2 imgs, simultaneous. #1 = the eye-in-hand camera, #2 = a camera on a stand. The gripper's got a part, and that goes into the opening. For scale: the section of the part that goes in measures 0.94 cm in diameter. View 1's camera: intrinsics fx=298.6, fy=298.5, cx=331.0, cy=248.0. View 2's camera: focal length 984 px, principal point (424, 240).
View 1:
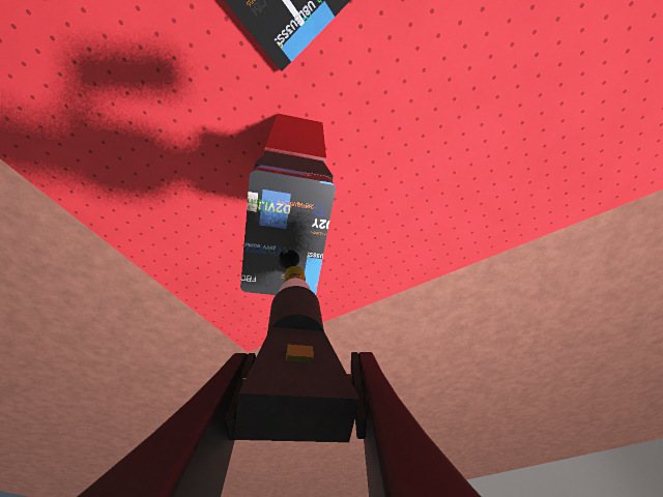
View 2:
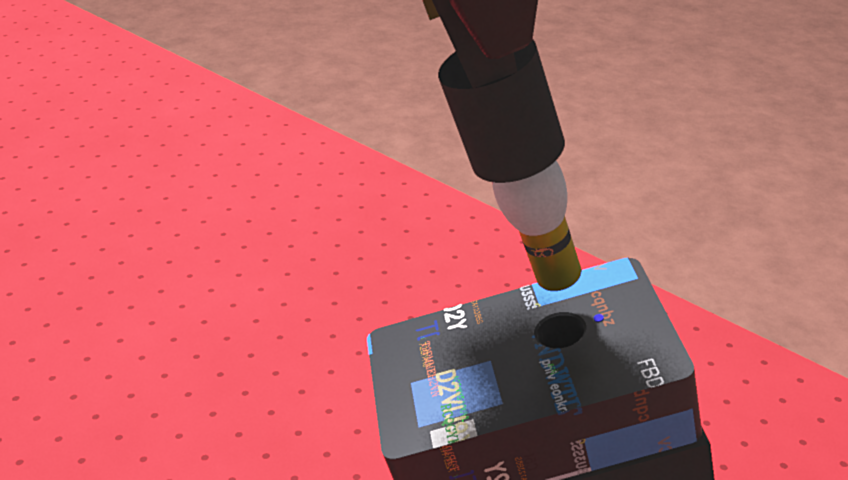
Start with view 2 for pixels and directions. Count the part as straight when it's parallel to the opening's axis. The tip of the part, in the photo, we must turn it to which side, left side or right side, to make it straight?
left
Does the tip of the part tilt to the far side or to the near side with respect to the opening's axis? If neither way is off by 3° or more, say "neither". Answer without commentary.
neither
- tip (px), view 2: (559, 276)
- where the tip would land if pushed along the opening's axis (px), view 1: (295, 264)
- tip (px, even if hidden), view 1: (295, 274)
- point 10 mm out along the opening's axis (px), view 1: (288, 268)
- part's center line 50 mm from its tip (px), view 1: (296, 338)
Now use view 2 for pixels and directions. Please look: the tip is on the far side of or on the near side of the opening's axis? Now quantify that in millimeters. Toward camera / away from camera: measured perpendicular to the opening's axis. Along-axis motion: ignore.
far side, 3.8 mm
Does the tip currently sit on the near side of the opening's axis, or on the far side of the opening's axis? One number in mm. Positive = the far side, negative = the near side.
3.8
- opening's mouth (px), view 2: (560, 329)
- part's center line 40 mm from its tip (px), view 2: (504, 111)
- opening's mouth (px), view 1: (288, 259)
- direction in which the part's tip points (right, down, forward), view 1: [-0.12, -0.31, 0.94]
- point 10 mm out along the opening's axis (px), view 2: (551, 293)
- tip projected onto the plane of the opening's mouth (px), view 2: (568, 315)
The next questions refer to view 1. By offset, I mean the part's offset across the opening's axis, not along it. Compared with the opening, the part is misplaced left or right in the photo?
Right
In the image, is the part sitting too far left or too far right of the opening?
Right
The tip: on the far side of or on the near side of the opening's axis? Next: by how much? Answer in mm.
far side, 2.9 mm
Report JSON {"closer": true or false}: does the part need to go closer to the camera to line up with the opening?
{"closer": true}
